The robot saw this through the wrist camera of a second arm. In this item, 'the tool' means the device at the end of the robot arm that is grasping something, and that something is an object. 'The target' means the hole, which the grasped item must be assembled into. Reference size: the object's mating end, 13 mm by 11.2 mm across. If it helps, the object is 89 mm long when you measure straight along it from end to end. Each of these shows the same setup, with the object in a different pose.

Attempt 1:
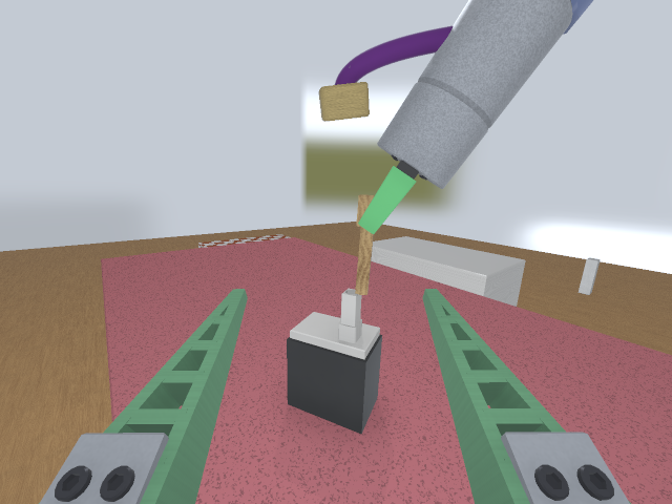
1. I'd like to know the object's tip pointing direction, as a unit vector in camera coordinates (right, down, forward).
[-0.07, 0.98, 0.16]

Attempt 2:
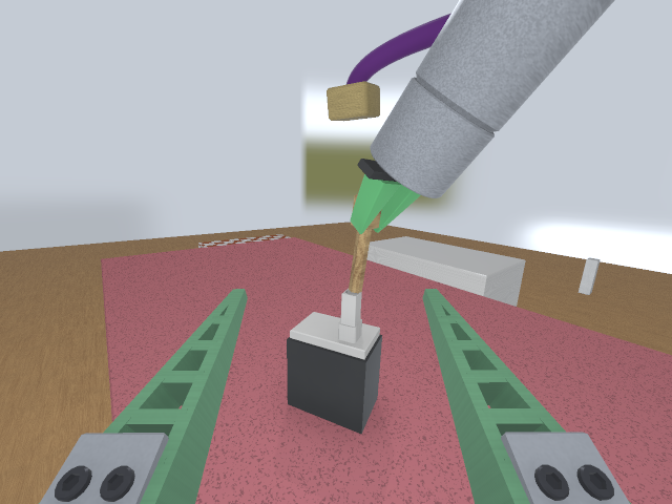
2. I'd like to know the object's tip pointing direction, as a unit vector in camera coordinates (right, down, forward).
[-0.12, 0.95, 0.28]

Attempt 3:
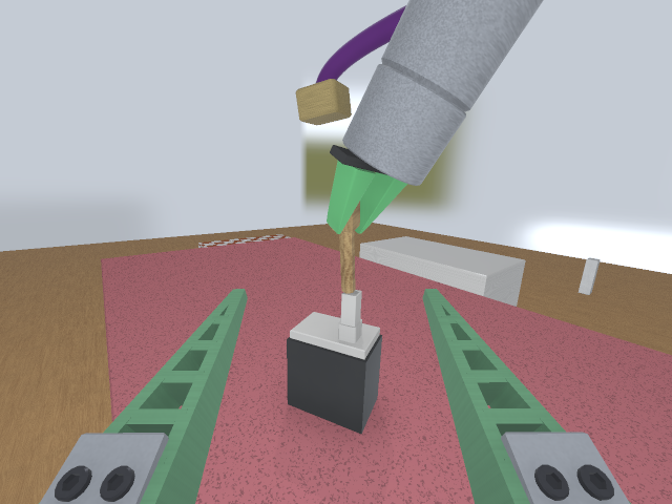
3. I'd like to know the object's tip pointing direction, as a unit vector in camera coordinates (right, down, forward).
[0.04, 0.90, 0.43]

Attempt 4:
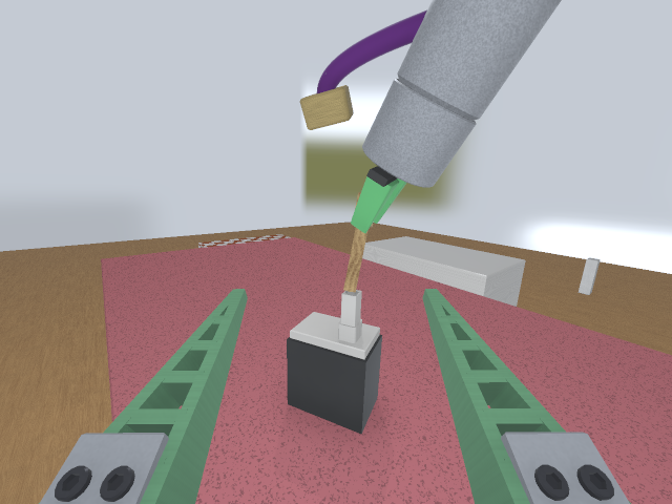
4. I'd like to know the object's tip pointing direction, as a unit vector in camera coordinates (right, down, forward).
[-0.19, 0.98, 0.02]

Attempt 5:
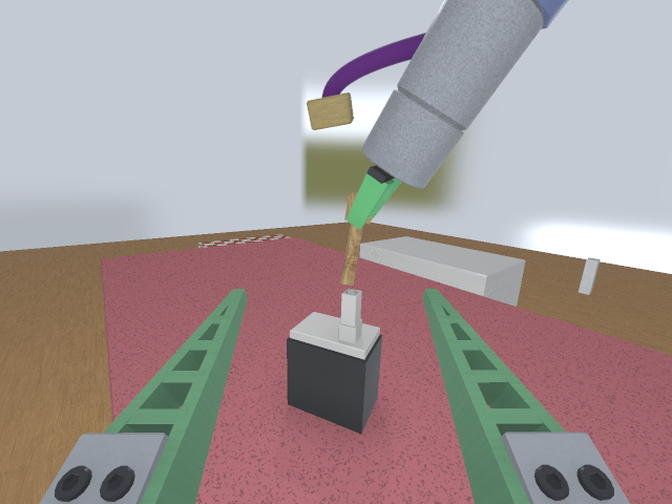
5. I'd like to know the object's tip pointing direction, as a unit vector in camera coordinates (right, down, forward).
[-0.17, 0.98, -0.06]

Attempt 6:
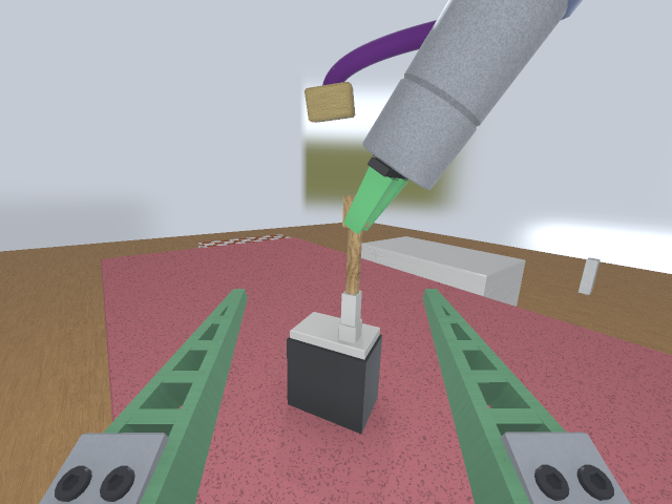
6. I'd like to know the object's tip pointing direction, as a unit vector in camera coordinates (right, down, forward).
[-0.04, 0.97, 0.24]

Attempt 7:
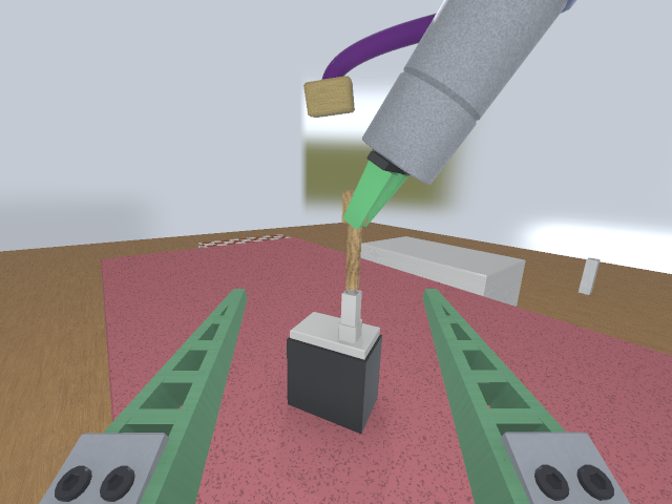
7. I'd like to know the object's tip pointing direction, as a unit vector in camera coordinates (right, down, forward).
[-0.03, 0.97, 0.24]

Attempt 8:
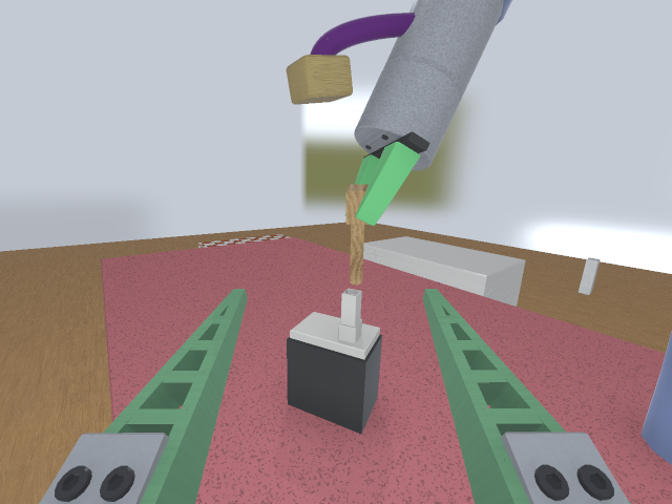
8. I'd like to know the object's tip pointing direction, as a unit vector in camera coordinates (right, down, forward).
[0.02, 0.85, 0.52]
